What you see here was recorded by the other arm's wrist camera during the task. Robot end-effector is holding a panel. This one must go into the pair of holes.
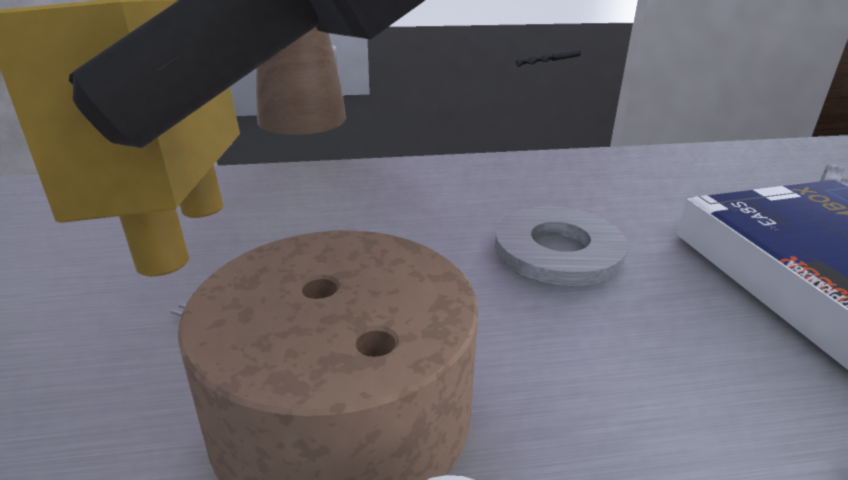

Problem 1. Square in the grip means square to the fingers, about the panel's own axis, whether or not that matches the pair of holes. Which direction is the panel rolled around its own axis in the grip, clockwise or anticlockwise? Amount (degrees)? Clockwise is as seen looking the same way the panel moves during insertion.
Clockwise, 16 deg
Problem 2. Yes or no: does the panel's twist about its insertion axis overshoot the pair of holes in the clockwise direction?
Yes
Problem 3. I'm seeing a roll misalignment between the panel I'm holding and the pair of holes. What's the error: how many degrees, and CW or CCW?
31° CW
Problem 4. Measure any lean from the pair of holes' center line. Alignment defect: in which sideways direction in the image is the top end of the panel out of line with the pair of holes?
Left
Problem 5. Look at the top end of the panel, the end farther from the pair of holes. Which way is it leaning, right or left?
Left
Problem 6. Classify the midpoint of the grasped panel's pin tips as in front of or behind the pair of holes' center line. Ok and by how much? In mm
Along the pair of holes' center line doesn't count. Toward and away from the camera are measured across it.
In front, 11 mm
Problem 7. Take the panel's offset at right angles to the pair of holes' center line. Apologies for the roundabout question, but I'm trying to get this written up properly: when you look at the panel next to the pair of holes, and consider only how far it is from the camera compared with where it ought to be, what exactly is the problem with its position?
It's too close to the camera
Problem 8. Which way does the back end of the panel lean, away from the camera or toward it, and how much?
Away from the camera, 9 degrees.
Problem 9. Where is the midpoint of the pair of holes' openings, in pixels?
[345, 311]
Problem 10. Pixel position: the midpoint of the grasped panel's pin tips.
[186, 236]
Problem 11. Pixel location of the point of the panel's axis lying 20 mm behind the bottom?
[154, 120]
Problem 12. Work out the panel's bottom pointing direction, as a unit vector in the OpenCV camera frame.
[0.09, 0.91, 0.40]
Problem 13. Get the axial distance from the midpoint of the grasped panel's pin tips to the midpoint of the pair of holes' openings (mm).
30 mm
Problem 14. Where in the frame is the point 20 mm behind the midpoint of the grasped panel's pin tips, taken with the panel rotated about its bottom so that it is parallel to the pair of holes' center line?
[160, 124]
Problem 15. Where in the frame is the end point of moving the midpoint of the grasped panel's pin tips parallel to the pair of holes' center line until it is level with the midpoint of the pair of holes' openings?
[216, 368]
